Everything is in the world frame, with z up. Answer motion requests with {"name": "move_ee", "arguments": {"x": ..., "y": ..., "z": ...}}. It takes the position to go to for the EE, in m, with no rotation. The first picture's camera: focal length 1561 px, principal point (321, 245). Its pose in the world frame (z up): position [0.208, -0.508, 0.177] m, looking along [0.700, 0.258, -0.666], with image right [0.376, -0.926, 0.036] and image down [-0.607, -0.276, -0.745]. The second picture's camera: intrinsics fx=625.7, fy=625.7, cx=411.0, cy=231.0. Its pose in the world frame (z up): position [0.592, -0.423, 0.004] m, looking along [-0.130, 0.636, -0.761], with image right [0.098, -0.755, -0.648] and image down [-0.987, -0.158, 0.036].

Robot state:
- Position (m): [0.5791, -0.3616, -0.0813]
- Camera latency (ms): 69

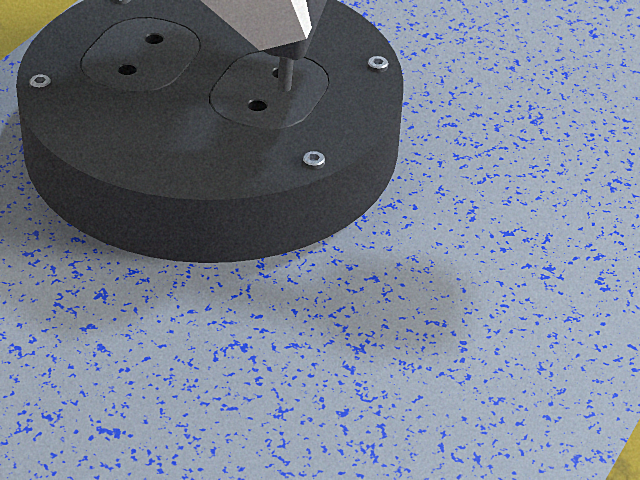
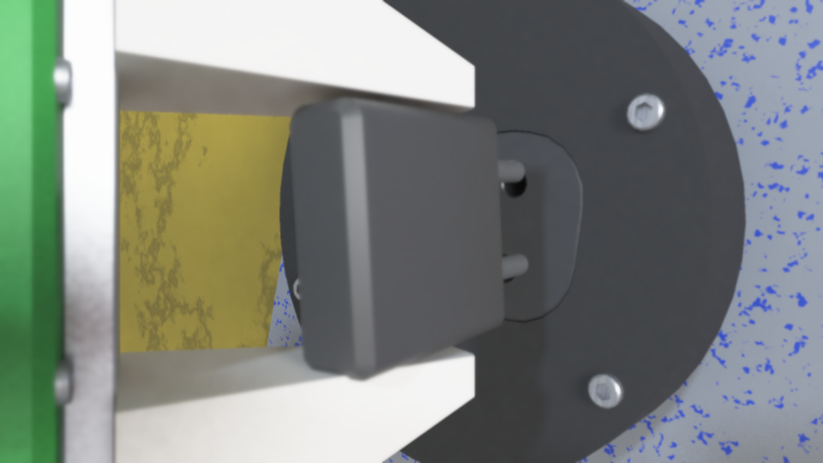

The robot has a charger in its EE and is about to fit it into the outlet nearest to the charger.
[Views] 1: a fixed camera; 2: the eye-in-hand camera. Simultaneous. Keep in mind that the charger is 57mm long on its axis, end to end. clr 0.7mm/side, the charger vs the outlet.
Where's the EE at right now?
[0.5791, -0.3616, -0.0813]
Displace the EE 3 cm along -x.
{"name": "move_ee", "arguments": {"x": 0.5491, "y": -0.3616, "z": -0.0813}}
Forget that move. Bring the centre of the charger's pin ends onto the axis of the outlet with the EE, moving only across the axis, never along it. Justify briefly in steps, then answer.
Now at [0.5791, -0.3616, -0.0813]
Move by [-0.0029, 0.0060, 0.0000]
x: 0.5791 - 0.0029 = 0.5762
y: -0.3616 + 0.0060 = -0.3556
z: -0.0813 + 0.0000 = -0.0813
So: {"name": "move_ee", "arguments": {"x": 0.5762, "y": -0.3556, "z": -0.0813}}
